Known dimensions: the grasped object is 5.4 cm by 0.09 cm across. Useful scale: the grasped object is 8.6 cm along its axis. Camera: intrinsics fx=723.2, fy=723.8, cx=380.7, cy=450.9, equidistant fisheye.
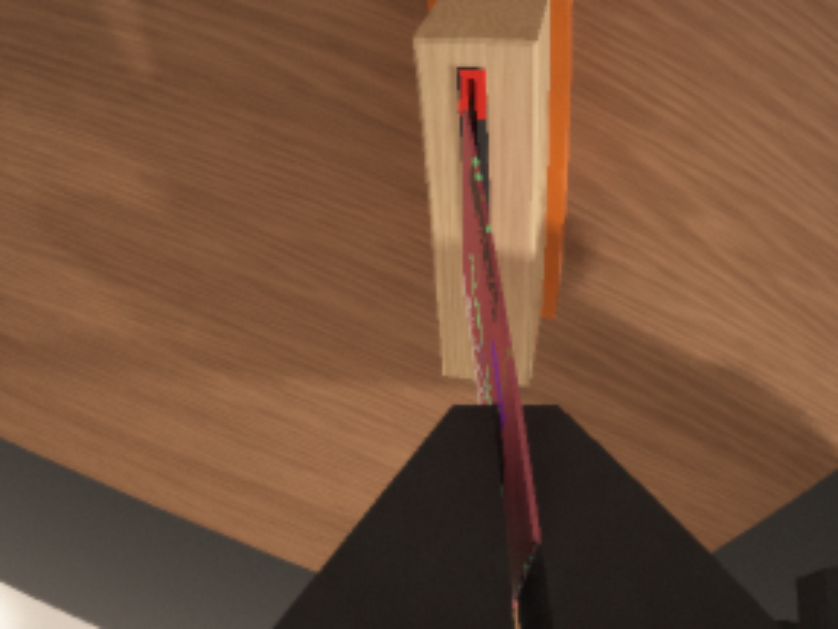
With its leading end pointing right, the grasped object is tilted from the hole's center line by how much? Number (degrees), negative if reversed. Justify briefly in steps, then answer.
Leading end at [465, 204]
50 mm back along its center line: [494, 400]
If it were straight, that would be at [414, 364]
The difference has a component of 90.2 px right
At about 5.64 px/mm, that's 90.2 / 5.64 = 16.0 mm
Its rear end leans asin(16.0 / 50) = 19° that way, so its leading end points left
Answer: -19

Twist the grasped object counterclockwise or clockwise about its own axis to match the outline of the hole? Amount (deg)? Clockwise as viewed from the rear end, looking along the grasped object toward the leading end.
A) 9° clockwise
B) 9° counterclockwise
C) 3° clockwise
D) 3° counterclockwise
D

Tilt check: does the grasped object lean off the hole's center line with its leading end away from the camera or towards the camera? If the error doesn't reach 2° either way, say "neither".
Towards

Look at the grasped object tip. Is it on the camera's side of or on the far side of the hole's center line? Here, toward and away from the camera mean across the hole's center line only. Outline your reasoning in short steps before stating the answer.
Leading end at [465, 204], hole at [475, 183]
Gap along the axis ≈ 13.1 mm
Pushed straight in, it lands at [474, 175]
Its miss has a component of 7.8 px towards the camera
Scale that way ≈ 3.5 px/mm
Offset = 7.8 / 3.5 = 2.2 mm
Answer: Camera's side
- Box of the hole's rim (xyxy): [466, 80, 482, 271]
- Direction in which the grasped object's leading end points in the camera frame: [-0.04, -0.90, 0.44]
